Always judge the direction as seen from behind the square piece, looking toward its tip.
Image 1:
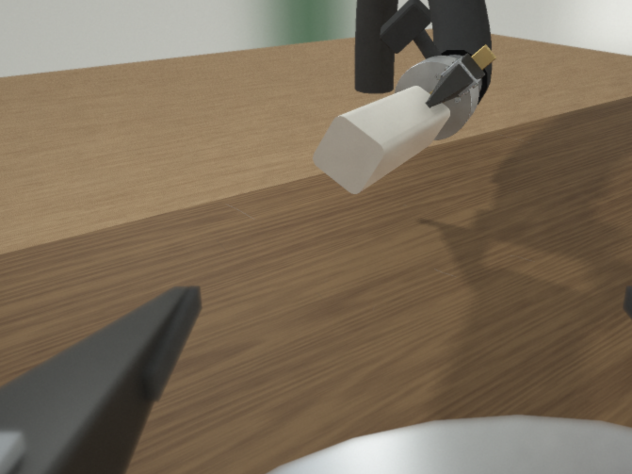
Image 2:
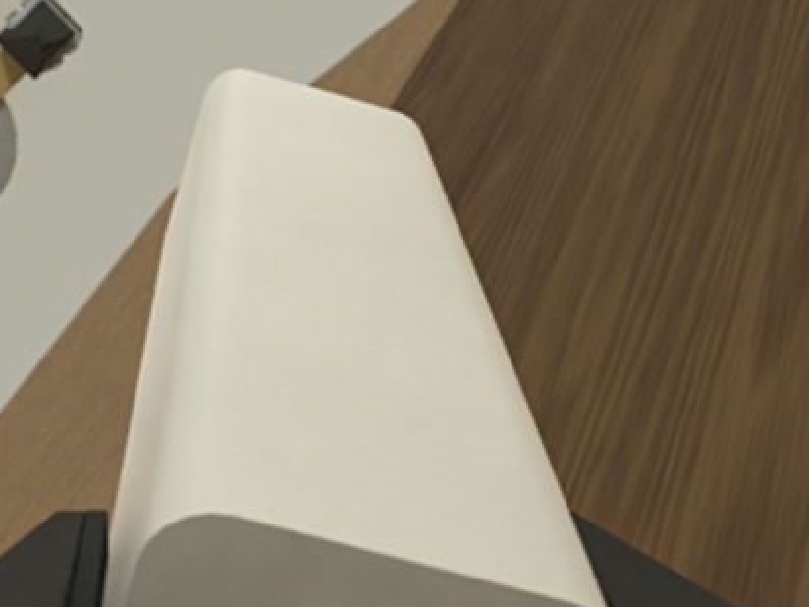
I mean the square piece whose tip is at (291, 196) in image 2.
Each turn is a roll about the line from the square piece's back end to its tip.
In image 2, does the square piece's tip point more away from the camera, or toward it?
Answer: away
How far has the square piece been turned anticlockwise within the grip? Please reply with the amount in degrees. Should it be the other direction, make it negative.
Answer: -15.5
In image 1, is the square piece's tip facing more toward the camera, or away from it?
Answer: toward
